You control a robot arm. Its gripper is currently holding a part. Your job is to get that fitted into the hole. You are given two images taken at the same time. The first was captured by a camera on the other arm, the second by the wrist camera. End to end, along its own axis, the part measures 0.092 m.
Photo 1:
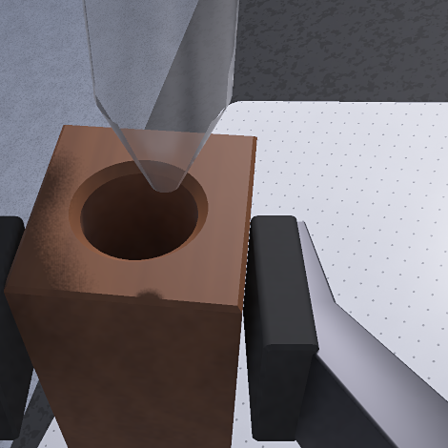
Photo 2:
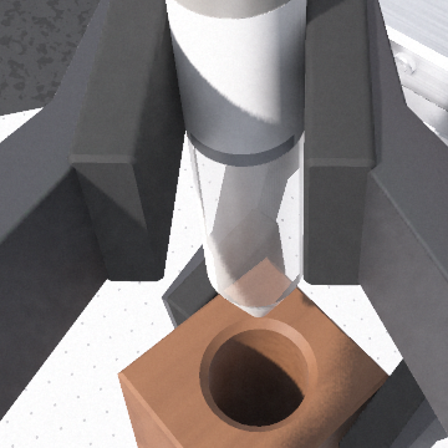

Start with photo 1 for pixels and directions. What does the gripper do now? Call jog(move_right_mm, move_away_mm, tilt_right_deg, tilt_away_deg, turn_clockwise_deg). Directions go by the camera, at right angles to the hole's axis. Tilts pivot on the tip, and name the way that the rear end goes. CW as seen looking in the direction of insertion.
jog(-3.8, 5.3, -2, -1, 0)
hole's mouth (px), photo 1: (138, 207)
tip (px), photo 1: (165, 182)
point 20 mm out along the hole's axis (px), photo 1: (123, 84)
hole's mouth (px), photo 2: (258, 372)
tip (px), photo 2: (258, 306)
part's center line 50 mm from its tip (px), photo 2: (243, 94)
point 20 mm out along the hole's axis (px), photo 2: (258, 311)
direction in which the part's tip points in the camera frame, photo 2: [0.01, 0.70, 0.71]
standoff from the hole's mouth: 9.4 mm
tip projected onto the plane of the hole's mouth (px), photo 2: (259, 334)
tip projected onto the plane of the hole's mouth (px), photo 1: (168, 233)
